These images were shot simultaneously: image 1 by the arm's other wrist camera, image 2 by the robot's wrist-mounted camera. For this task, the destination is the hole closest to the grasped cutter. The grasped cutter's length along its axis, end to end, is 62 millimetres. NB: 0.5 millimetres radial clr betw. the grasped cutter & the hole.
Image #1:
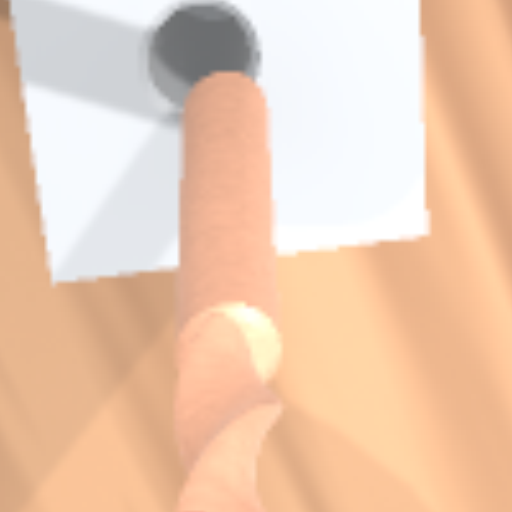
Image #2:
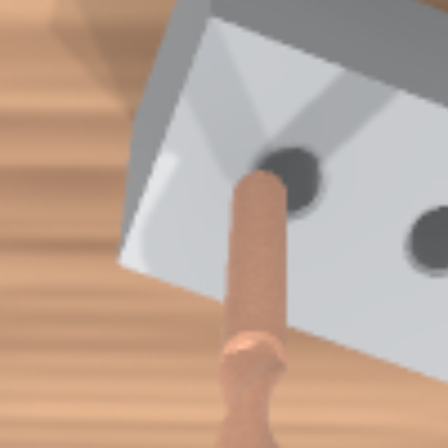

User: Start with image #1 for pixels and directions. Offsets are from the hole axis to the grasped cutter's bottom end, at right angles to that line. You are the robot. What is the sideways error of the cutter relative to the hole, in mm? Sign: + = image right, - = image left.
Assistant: +1.8 mm
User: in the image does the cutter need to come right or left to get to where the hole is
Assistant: left
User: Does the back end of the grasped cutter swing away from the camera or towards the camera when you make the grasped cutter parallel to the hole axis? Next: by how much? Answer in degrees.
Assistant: towards, 1°
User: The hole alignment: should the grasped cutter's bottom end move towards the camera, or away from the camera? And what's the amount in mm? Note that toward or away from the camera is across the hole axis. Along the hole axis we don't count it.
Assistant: towards, 1.7 mm
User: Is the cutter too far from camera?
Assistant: Yes
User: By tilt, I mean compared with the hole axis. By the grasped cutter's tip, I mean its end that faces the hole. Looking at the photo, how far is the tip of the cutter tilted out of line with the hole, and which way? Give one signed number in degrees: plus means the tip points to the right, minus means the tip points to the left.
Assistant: -4°
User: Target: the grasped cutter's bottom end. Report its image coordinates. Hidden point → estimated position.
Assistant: (224, 111)
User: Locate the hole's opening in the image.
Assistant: (198, 61)
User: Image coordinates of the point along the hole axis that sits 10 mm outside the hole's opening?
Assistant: (184, 129)
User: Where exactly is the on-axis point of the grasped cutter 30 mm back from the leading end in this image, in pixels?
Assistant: (228, 381)
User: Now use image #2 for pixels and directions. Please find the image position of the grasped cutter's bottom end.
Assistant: (259, 196)
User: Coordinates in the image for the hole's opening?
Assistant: (289, 182)
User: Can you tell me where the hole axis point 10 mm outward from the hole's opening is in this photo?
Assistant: (296, 227)
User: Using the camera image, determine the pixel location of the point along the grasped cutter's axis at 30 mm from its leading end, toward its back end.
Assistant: (253, 380)
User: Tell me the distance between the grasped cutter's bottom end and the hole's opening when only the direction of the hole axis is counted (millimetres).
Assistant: 1.8 mm
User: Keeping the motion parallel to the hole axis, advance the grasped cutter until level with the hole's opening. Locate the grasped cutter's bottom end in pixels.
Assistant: (258, 188)
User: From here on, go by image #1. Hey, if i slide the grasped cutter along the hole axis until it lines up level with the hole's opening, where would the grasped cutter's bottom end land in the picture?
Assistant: (226, 99)
